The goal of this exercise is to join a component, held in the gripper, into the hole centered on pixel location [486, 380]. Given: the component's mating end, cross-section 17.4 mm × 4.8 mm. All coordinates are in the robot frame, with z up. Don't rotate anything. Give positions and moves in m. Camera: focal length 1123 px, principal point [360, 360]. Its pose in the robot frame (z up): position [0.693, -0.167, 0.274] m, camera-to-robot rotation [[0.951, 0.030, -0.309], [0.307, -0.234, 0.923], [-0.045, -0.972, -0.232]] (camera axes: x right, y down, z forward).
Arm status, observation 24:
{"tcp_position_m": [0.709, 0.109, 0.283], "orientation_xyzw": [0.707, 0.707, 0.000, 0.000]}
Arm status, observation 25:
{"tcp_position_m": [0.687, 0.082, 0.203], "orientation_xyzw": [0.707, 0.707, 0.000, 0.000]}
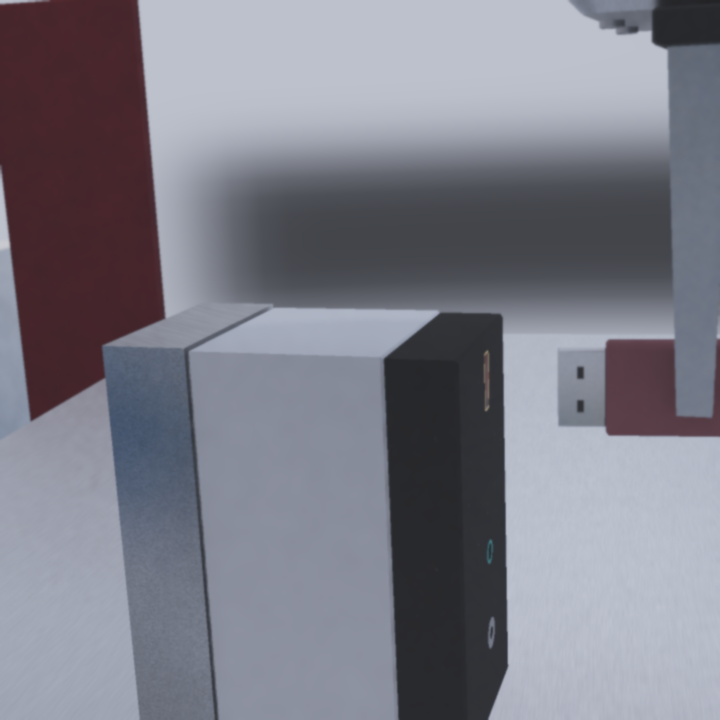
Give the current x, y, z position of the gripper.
[0.687, 0.082, 0.203]
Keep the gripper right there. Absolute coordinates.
[0.687, 0.082, 0.203]
